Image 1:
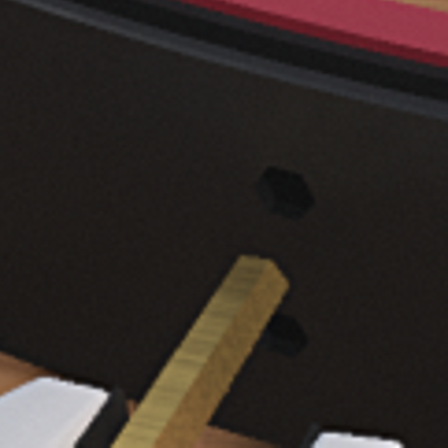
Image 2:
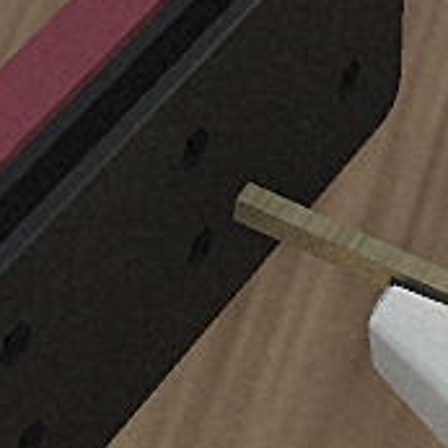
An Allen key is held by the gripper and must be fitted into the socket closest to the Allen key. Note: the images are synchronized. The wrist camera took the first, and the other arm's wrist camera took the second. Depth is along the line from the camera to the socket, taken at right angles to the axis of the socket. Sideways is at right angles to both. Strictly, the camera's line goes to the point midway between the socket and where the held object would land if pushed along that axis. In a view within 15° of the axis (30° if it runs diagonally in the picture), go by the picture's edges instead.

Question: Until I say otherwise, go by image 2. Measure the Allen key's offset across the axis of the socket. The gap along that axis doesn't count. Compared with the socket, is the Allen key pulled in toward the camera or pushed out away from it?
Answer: Pushed out

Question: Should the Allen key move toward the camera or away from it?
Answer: toward

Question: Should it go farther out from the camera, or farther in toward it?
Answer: Farther in toward the camera, 4.1 mm.

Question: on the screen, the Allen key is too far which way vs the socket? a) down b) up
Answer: a

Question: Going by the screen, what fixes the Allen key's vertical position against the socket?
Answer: Bring it higher

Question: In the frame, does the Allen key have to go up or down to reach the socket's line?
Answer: It has to go up in the frame.

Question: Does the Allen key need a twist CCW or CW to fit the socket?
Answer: It needs a 9° twist CW.

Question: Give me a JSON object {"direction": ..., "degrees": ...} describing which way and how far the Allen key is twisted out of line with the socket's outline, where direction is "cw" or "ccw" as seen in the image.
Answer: {"direction": "ccw", "degrees": 9}

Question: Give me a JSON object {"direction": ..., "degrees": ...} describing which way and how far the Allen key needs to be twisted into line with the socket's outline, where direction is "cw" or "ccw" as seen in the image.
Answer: {"direction": "cw", "degrees": 9}
